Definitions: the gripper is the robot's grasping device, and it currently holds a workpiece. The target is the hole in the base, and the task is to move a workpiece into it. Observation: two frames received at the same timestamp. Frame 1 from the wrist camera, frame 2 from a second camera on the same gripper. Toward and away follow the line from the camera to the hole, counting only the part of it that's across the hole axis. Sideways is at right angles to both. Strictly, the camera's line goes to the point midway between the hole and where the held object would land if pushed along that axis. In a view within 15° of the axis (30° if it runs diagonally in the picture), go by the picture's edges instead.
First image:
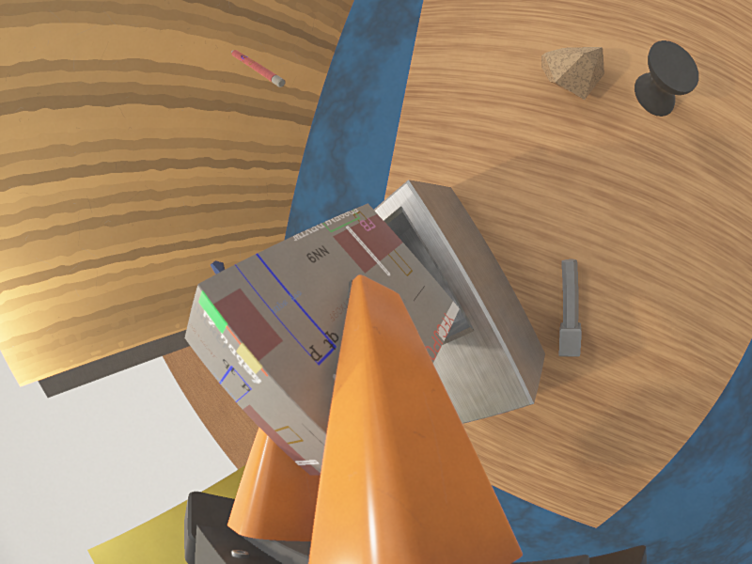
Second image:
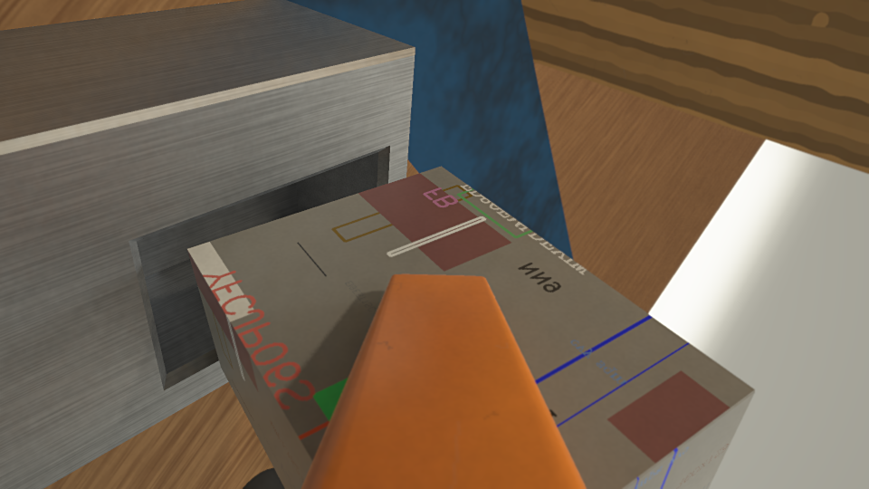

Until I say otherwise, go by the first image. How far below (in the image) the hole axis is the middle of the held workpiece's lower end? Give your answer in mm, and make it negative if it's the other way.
-7

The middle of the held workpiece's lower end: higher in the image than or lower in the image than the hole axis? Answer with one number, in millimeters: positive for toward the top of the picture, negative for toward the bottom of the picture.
7

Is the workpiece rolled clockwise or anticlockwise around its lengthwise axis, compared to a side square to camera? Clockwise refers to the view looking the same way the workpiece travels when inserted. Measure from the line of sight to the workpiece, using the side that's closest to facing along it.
Clockwise

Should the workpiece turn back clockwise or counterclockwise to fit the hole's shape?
clockwise

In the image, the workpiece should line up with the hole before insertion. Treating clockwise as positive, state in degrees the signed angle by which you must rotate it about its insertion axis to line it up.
+5°

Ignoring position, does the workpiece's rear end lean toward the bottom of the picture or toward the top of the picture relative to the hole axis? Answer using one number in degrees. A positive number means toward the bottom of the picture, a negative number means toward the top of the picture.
13

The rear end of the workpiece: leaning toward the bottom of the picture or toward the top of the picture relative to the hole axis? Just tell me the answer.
Down

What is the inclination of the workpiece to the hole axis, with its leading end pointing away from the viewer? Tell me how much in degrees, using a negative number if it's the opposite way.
1

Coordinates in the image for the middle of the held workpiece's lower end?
(390, 276)

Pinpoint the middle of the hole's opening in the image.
(406, 286)

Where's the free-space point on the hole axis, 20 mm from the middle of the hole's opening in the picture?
(383, 297)

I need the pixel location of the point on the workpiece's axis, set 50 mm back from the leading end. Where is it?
(325, 338)

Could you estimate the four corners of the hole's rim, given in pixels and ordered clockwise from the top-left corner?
(353, 250), (400, 211), (468, 328), (411, 353)

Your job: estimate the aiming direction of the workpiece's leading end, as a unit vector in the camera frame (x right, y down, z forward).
[0.45, -0.41, 0.79]

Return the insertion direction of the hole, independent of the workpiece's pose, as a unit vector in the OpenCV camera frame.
[0.57, -0.21, 0.79]

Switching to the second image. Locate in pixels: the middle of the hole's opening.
(285, 259)

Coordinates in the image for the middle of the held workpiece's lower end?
(333, 263)

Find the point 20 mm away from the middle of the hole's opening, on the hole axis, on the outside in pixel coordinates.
(342, 301)

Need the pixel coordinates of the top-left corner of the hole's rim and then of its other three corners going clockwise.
(141, 246), (384, 154), (378, 267), (171, 379)

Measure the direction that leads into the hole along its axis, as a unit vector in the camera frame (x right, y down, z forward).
[-0.74, -0.43, 0.52]

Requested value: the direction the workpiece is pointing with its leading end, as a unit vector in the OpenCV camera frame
[-0.56, -0.49, 0.66]

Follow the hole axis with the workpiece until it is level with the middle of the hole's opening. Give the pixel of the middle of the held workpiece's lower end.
(310, 247)

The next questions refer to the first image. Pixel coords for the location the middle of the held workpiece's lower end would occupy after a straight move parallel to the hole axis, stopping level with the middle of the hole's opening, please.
(399, 272)
